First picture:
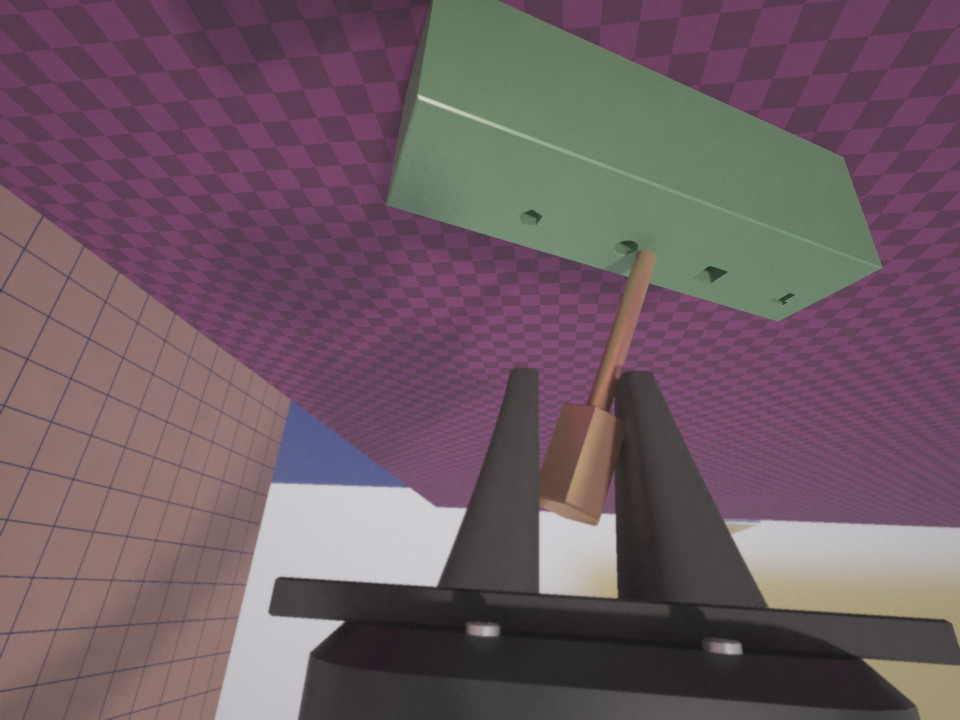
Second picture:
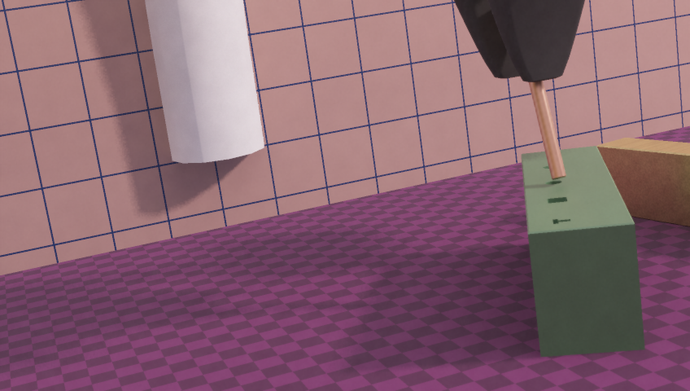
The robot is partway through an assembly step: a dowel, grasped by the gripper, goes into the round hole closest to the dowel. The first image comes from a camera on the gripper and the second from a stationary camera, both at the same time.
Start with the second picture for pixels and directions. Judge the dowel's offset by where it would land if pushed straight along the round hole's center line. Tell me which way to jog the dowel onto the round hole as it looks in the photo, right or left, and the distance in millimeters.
Left, 2.1 millimeters
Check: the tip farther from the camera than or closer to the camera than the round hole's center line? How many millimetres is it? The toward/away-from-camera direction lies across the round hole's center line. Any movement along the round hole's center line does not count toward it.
4.3 mm closer
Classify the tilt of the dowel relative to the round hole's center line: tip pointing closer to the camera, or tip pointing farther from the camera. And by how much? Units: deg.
17° closer
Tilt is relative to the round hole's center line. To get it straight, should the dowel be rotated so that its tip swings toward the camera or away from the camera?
Away from the camera
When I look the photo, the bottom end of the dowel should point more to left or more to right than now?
left
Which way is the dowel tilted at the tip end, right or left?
Right
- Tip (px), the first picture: (646, 255)
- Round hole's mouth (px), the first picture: (625, 248)
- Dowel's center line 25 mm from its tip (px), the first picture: (619, 340)
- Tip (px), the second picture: (559, 178)
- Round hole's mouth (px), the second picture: (553, 182)
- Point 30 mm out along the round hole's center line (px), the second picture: (544, 97)
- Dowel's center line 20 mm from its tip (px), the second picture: (545, 122)
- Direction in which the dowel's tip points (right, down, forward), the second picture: [0.21, 0.97, -0.11]
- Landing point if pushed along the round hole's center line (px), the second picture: (559, 184)
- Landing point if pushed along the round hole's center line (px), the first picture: (645, 248)
